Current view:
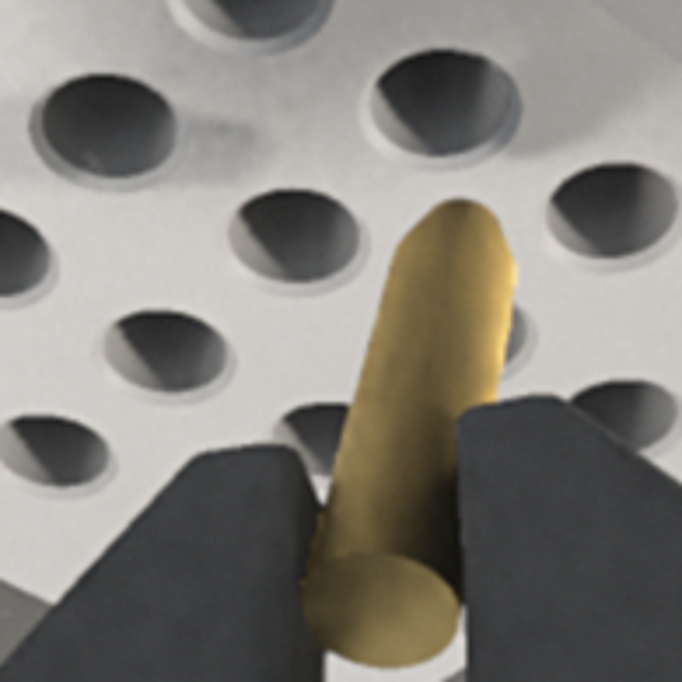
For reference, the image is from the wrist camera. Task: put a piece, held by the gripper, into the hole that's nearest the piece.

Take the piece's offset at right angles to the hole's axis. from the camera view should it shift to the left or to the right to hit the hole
to the left

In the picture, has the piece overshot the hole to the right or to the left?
It has overshot to the right.

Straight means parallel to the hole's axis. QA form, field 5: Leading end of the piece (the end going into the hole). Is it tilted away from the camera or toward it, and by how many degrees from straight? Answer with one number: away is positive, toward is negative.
12.6°

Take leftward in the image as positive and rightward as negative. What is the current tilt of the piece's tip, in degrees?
-7.8°

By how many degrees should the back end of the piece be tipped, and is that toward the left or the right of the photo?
7.8°, toward the right.

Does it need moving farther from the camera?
No.

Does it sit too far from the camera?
Yes.

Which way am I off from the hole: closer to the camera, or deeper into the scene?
Deeper into the scene.
